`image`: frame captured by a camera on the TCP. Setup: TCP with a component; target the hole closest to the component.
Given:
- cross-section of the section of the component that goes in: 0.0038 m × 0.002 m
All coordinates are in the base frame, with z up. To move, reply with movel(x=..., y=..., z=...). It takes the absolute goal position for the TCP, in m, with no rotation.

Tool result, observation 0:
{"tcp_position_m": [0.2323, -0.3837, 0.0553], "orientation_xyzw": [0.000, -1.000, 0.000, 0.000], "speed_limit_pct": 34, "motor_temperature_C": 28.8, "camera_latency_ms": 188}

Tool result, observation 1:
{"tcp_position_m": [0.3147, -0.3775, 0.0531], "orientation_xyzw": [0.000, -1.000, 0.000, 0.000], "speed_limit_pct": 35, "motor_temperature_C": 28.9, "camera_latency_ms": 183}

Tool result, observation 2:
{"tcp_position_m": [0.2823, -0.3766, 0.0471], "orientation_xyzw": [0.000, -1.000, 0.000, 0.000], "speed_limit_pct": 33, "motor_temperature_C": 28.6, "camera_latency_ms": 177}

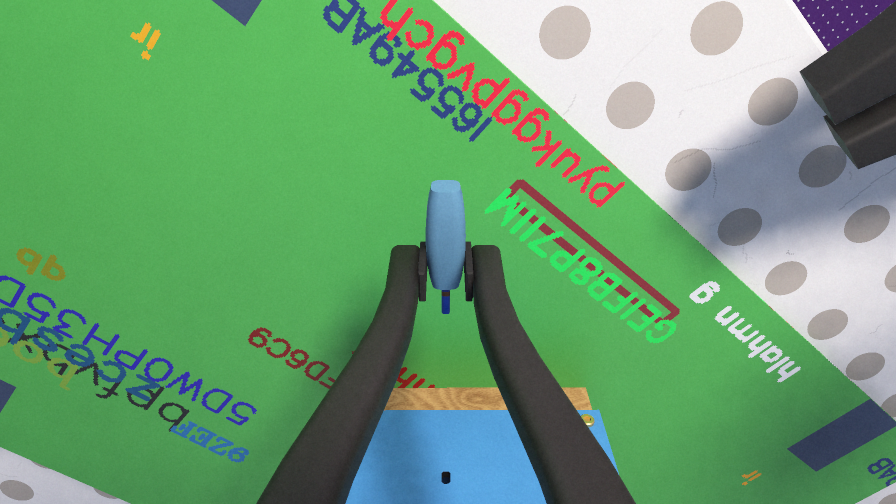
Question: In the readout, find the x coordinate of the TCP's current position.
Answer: 0.2823 m

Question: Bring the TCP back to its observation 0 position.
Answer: movel(x=0.2323, y=-0.3837, z=0.0553)
